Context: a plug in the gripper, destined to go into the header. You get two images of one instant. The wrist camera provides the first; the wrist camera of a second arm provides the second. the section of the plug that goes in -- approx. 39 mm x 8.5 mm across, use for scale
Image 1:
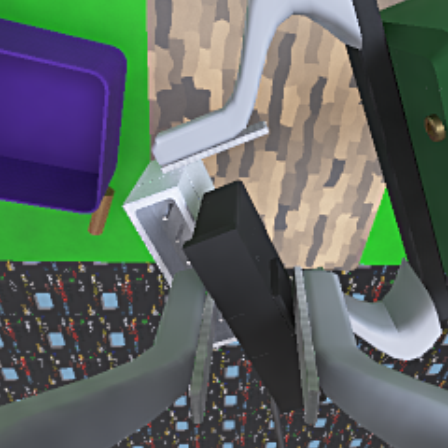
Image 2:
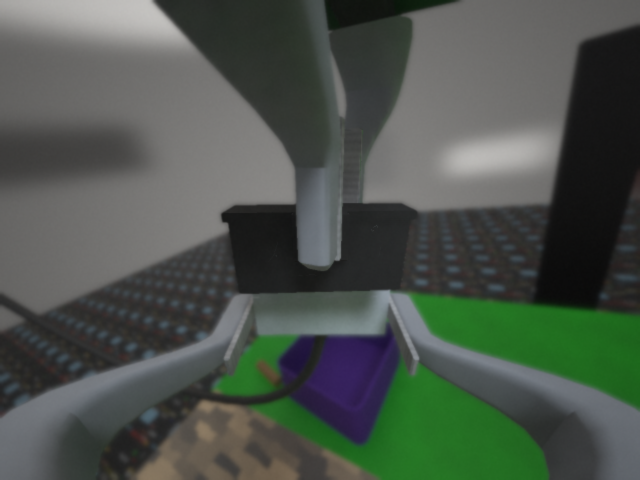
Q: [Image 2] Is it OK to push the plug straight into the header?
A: Not yet. Turn the plug 2° clockwise, as seen from its tail end. Shift the plug 16 mm away from the camera. Then guide it straight in.
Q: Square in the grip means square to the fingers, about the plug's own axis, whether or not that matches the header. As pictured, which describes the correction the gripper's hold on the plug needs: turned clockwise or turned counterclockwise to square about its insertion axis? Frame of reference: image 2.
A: It needs to be turned clockwise.
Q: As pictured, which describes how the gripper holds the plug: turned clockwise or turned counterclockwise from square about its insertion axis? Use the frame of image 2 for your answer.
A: It's held turned counterclockwise from square.
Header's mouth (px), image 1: (193, 277)
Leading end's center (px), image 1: (260, 261)
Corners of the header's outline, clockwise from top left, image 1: (133, 210), (172, 196), (245, 334), (210, 344)
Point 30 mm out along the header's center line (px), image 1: (164, 402)
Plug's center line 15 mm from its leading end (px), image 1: (261, 312)
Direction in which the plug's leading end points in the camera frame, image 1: [-0.01, -0.40, 0.92]
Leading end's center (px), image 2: (320, 283)
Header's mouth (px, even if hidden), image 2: (320, 262)
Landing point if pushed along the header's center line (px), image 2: (320, 289)
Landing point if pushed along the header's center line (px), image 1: (260, 256)
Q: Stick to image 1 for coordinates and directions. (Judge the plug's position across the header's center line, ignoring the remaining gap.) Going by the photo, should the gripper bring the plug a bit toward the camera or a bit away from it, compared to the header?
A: A bit away from the camera, 7 mm.
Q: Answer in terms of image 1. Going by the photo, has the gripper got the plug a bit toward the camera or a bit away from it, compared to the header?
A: A bit toward the camera, 7 mm.
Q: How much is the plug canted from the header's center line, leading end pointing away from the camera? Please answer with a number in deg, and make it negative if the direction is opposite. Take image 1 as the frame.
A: 0
